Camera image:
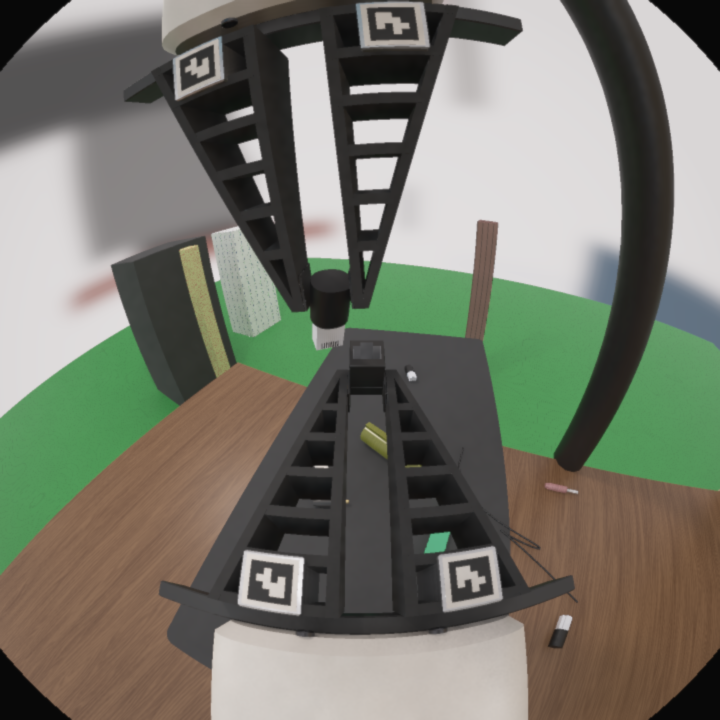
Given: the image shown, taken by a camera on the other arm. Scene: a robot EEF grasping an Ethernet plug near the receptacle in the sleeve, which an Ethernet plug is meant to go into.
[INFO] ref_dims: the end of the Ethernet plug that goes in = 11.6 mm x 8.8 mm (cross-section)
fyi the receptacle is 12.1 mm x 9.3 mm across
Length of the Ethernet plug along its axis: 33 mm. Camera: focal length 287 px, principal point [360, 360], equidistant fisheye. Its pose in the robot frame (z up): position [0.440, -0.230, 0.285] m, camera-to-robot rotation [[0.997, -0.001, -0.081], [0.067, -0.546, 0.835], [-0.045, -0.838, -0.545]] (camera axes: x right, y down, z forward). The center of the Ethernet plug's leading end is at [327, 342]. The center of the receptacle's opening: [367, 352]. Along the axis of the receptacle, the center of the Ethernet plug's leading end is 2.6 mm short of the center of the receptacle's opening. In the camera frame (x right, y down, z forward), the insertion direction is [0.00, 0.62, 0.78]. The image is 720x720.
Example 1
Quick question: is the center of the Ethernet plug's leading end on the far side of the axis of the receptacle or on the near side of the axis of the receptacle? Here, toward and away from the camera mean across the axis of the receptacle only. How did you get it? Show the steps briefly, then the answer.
Leading end at [327, 342], receptacle at [367, 352]
Gap along the axis ≈ 2.6 mm
Pushed straight in, it lands at [328, 346]
Its miss has a component of 7.9 px to the far side
Scale that way ≈ 1.75 px/mm
Offset = 7.9 / 1.75 = 4.5 mm
Final answer: Far side
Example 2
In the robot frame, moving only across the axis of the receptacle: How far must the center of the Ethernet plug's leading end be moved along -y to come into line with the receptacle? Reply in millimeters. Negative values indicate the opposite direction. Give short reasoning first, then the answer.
Move right ≈ 16.8 mm, along [0.99, 0.13, -0.02]
Move to the far side ≈ -4.5 mm, along [-0.12, 0.94, 0.32]
y: 16.8 × 0.13 + -4.5 × 0.94 = -2.0 mm
Final answer: 2.0
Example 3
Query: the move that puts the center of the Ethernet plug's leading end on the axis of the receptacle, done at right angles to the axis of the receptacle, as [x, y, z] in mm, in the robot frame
[17.2, -2.0, -1.8]
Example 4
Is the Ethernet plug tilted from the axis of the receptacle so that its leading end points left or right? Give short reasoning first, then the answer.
Leading end at [327, 342]
30 mm back along its center line: [331, 287]
If it were straight, that would be at [320, 286]
The difference has a component of 10.2 px right
At about 2.79 px/mm, that's 10.2 / 2.79 = 3.7 mm
Its tail end leans asin(3.7 / 30) = 7° that way, so its leading end points left
Final answer: Left
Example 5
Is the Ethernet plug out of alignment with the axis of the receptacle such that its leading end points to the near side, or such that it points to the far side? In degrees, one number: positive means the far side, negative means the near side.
1
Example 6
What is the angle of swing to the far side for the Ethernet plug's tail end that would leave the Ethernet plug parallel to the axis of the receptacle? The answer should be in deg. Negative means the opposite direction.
1
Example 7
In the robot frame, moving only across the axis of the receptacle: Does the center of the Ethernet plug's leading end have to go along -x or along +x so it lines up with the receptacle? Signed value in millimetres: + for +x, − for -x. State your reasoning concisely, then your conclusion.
Move right ≈ 16.8 mm, along [0.99, 0.13, -0.02]
Move to the far side ≈ -4.5 mm, along [-0.12, 0.94, 0.32]
x: 16.8 × 0.99 + -4.5 × -0.12 = 17.2 mm
Final answer: 17.2
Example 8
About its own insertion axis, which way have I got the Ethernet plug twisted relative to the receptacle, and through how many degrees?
Counterclockwise, through 21 degrees.
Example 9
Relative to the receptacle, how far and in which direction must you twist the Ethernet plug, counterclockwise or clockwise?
Twist it 21° clockwise.
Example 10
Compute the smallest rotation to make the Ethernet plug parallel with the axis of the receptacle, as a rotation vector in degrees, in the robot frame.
[0, -7, -2]
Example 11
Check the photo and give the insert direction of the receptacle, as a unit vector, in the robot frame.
[-0.06, 0.31, -0.95]
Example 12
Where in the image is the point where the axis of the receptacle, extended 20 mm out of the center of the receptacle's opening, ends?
[368, 318]
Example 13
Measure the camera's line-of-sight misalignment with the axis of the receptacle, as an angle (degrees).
40
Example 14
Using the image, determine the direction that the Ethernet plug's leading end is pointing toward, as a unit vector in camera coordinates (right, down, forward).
[-0.12, 0.62, 0.78]
